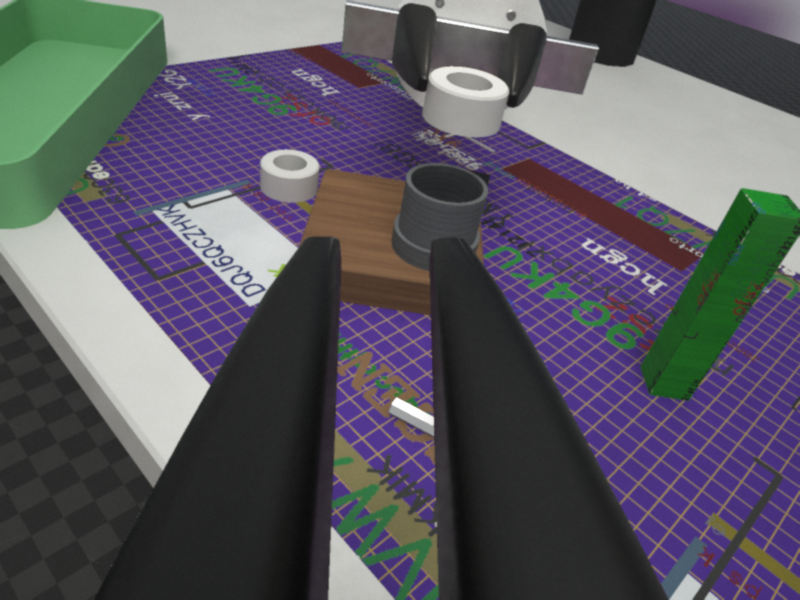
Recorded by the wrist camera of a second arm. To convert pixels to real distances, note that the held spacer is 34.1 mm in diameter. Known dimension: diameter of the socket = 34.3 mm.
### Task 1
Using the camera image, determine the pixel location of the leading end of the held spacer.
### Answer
[461, 119]

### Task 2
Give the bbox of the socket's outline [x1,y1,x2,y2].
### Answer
[410, 165, 483, 202]

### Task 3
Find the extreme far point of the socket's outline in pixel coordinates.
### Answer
[450, 166]

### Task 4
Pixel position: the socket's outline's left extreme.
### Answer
[411, 175]

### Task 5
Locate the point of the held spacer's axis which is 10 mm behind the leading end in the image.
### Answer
[466, 96]

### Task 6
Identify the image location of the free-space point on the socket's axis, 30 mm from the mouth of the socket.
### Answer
[460, 122]

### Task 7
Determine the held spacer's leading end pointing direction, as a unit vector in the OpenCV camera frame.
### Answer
[-0.14, 0.76, 0.63]

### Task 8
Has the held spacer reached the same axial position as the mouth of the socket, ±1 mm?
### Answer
No

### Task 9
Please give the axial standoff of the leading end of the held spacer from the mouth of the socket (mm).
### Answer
31.3

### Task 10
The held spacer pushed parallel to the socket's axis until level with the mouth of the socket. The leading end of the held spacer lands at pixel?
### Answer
[447, 183]

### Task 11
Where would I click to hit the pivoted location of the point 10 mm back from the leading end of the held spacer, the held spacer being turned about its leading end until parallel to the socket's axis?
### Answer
[466, 96]

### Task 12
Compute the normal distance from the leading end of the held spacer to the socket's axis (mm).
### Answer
0.1
